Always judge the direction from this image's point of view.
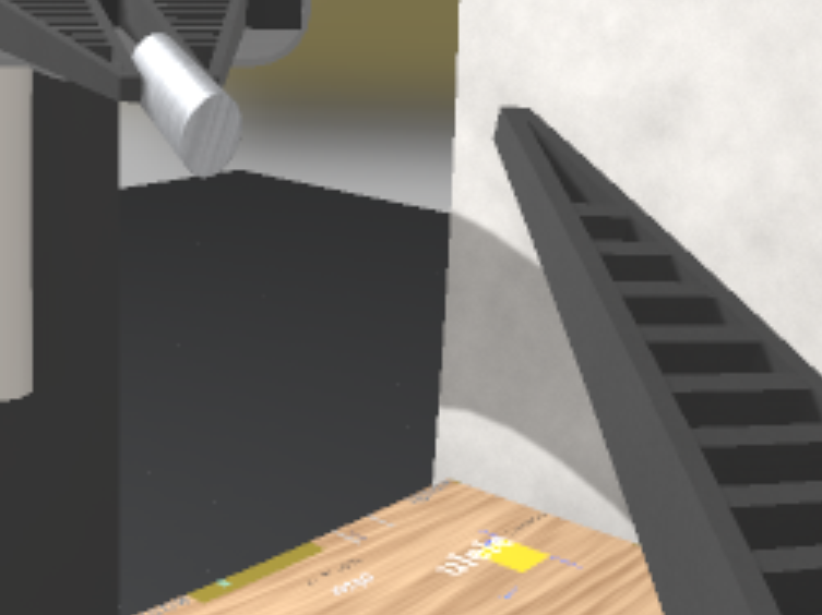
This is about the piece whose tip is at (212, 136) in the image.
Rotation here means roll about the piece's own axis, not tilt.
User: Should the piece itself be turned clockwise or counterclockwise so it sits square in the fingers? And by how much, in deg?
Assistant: counterclockwise, 13.9°
